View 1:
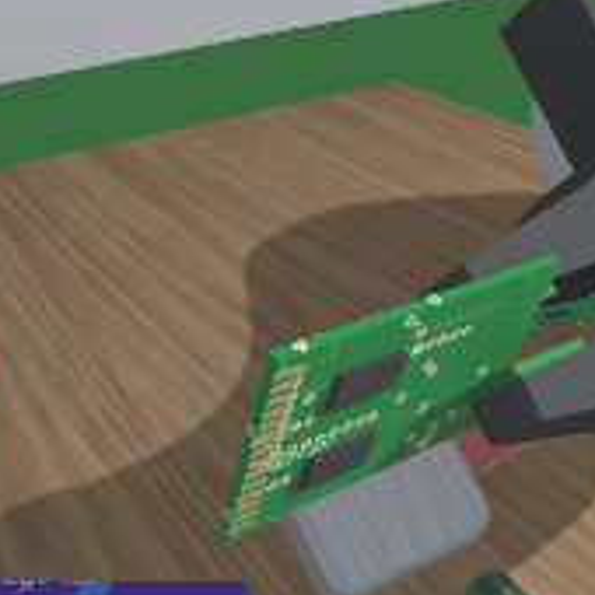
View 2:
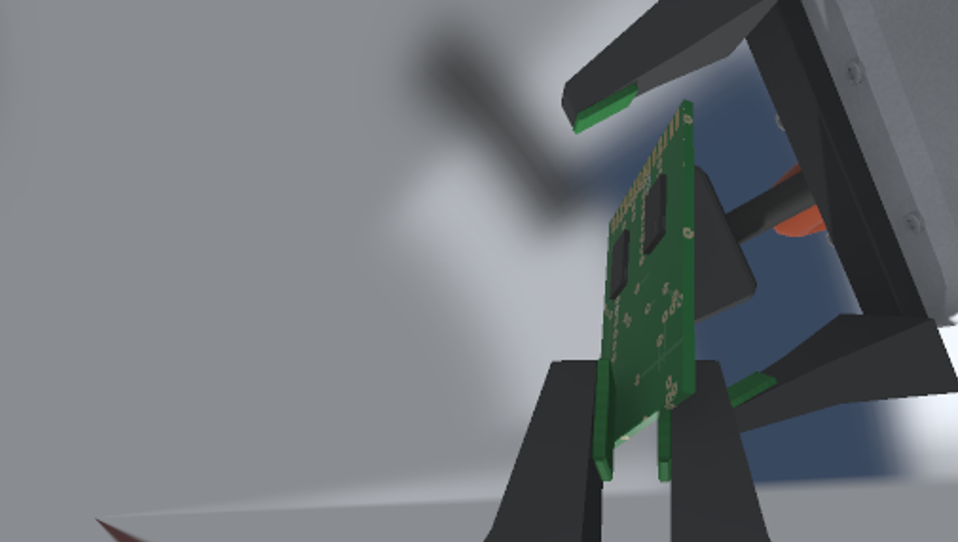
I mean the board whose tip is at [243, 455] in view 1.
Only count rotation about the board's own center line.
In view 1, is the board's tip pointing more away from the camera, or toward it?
Toward
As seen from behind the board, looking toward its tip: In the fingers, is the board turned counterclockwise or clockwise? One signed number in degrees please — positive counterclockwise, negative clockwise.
-26
